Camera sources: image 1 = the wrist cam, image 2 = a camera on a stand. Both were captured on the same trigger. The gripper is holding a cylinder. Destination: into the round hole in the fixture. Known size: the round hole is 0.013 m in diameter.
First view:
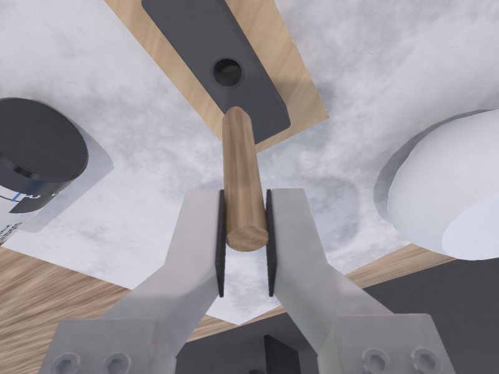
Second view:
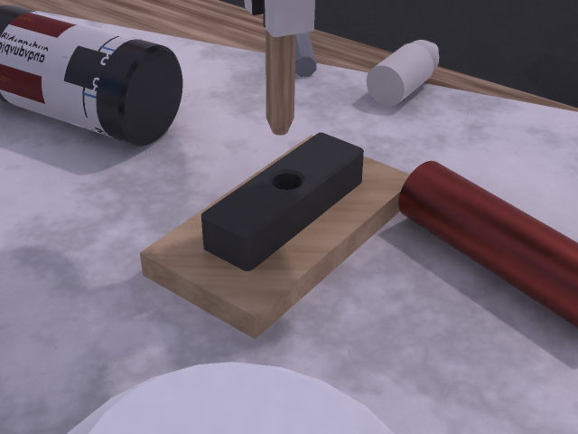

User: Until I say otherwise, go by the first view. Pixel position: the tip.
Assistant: [235, 113]

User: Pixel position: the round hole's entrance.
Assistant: [227, 74]

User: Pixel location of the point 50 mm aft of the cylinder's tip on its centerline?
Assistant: [244, 207]

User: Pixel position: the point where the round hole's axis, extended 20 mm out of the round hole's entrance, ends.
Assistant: [227, 96]

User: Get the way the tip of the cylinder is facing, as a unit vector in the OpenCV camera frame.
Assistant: [-0.08, -0.70, 0.71]

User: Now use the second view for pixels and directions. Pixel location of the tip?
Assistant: [280, 130]

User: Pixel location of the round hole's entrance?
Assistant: [286, 179]

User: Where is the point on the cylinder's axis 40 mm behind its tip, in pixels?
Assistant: [280, 40]

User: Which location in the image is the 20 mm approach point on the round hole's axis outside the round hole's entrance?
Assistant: [286, 139]

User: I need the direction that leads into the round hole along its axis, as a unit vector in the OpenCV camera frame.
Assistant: [0.00, 0.80, 0.60]

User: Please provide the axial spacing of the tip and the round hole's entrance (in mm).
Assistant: 27 mm

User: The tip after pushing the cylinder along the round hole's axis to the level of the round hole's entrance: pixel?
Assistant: [280, 185]

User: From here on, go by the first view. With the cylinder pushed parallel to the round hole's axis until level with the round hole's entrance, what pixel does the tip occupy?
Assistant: [234, 82]

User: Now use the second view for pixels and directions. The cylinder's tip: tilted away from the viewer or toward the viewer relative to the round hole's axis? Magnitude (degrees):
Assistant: away, 2.0°

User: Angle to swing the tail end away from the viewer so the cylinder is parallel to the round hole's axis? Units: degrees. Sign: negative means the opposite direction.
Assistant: 2.0

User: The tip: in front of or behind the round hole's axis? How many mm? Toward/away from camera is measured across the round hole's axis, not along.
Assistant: in front, 4 mm

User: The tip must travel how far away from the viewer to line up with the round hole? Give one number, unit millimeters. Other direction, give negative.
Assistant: 4

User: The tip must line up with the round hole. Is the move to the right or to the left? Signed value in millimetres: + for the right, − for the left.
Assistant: 3

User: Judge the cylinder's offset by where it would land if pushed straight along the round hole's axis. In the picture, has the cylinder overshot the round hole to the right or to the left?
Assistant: It has overshot to the left.

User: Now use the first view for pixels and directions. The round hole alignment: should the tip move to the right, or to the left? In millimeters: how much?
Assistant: left, 3 mm

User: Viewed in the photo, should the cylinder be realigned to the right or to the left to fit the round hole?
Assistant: Left
